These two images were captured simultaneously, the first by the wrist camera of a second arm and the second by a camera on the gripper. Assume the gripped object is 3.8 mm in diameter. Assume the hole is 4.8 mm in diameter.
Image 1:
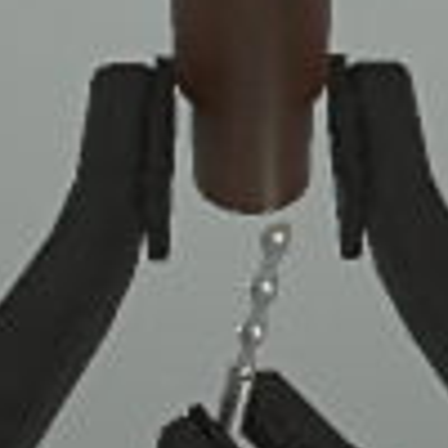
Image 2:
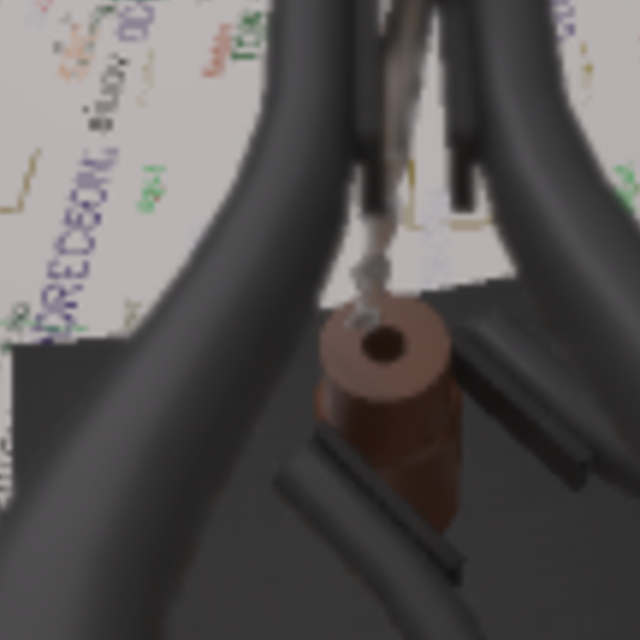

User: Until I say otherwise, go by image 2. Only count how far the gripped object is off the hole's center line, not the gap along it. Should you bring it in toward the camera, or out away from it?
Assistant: Out away from it

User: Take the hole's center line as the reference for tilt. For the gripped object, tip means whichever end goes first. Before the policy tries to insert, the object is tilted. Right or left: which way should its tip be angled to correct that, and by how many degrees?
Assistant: Right, 7 degrees

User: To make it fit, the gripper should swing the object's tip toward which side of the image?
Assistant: Right

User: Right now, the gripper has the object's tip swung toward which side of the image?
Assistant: Left

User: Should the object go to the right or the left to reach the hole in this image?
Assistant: The right

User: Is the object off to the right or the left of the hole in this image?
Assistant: The left

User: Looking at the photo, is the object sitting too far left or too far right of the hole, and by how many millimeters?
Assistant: Too far left, 2.1 mm

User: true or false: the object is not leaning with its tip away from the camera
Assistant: true

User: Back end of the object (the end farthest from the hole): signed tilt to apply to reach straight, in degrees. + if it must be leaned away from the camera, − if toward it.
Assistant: -5°
